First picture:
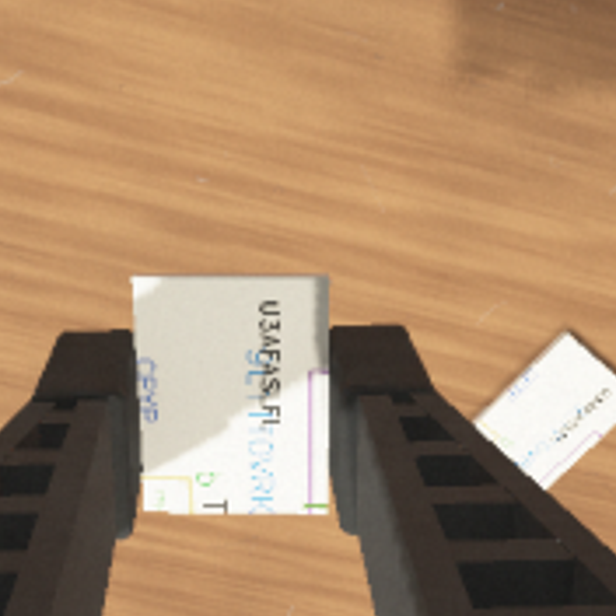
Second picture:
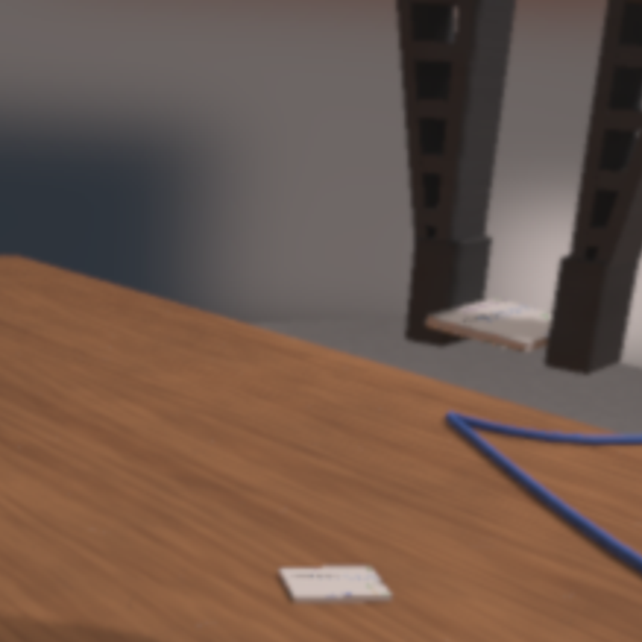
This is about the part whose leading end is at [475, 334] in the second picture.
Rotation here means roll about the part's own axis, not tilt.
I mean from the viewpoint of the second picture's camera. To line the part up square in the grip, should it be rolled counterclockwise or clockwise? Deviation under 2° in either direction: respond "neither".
counterclockwise
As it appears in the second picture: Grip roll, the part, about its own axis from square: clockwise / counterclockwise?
clockwise
